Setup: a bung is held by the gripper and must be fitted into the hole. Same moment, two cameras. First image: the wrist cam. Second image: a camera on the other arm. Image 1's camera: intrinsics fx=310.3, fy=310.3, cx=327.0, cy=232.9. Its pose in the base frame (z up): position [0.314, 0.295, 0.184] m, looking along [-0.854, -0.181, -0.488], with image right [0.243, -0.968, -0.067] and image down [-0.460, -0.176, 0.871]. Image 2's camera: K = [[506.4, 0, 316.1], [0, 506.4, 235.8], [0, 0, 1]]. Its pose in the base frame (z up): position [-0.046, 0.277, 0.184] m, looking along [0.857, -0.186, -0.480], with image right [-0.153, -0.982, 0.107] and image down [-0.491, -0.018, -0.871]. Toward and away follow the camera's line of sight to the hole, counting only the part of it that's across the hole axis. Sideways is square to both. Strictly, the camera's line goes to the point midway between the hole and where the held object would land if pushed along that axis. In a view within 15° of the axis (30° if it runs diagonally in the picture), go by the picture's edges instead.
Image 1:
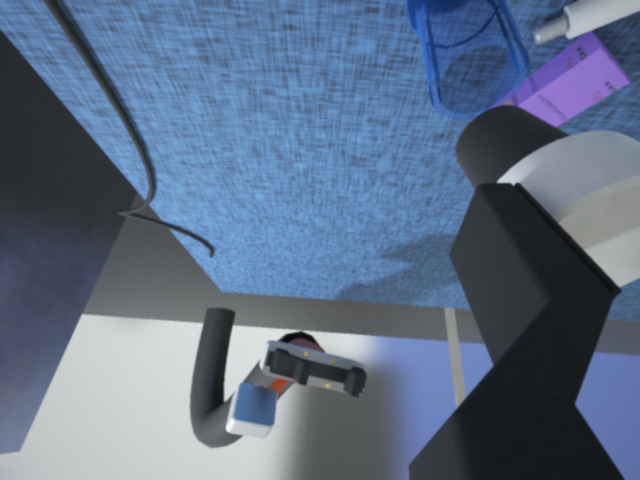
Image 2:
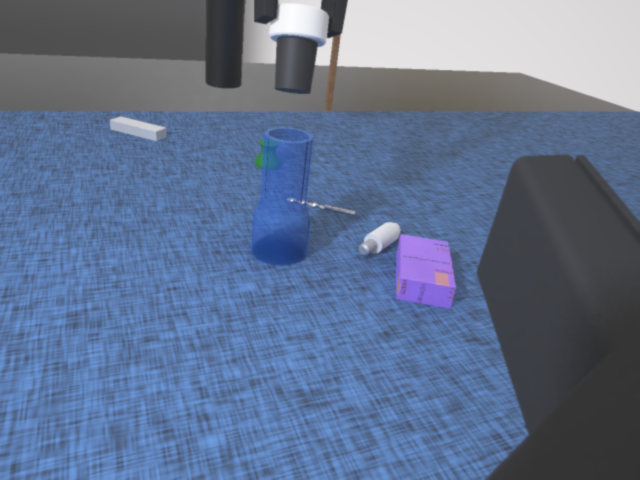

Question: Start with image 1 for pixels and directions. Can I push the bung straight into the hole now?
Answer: No. Swing the bung's back end 17° left and 11° farther from the camera, pivoting on its tip. Then push it straight in.
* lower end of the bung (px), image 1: (492, 141)
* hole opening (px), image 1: (476, 83)
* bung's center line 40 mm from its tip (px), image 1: (585, 233)
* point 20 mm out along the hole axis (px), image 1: (487, 124)
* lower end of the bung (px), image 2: (292, 91)
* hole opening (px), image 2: (288, 134)
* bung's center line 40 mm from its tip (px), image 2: (299, 21)
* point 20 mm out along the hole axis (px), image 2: (291, 102)
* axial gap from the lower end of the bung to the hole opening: 27 mm
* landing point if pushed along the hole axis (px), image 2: (288, 134)
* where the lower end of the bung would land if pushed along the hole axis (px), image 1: (477, 83)
